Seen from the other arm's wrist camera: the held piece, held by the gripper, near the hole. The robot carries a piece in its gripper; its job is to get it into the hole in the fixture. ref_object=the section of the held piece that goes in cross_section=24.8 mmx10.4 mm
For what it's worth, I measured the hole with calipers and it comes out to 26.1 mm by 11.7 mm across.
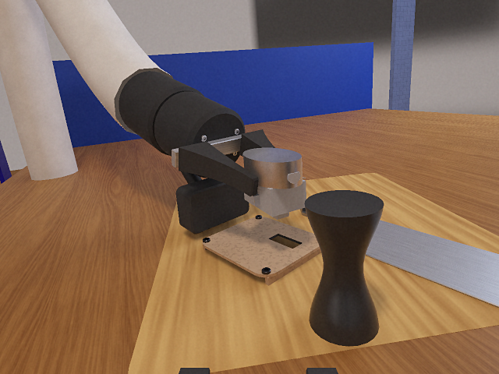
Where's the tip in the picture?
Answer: (274, 213)
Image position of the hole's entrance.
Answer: (285, 240)
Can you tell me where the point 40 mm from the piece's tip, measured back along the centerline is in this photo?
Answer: (271, 161)
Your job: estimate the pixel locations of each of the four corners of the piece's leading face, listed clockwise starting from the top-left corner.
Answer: (261, 210), (272, 207), (288, 216), (277, 219)
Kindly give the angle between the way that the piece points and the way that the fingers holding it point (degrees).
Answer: 73°
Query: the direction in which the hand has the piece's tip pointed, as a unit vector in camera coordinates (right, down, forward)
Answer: [0.09, 0.95, 0.30]
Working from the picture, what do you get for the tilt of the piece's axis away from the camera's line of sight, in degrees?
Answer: 68°
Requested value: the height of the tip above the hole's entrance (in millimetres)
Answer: 25.1 mm
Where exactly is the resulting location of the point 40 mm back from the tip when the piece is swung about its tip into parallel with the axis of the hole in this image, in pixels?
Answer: (271, 161)
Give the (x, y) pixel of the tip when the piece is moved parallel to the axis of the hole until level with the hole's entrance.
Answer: (276, 243)
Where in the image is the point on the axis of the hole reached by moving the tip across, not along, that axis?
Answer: (283, 211)
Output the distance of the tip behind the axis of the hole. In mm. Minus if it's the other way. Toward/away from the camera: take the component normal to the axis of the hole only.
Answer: -3.0
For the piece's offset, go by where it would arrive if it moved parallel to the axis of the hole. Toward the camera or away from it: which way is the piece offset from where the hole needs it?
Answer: Toward
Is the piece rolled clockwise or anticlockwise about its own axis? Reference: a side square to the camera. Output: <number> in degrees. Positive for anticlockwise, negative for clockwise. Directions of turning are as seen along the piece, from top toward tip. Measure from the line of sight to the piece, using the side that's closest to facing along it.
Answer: 29
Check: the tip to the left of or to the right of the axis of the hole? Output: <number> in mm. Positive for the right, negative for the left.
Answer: -6.5
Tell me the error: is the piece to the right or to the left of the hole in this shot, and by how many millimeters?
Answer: To the left, 6.5 millimeters
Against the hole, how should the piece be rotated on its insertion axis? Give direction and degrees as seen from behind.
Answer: Anticlockwise 15°
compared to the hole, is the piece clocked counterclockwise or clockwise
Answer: clockwise
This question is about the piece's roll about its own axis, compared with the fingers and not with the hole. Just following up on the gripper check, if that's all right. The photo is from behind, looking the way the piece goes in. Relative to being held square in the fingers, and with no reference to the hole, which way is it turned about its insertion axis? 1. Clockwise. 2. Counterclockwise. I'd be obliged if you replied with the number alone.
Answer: 1
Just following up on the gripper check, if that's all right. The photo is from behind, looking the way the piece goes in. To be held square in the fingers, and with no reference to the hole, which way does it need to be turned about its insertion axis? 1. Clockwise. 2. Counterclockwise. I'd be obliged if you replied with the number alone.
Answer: 2
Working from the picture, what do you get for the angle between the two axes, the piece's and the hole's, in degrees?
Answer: 0°
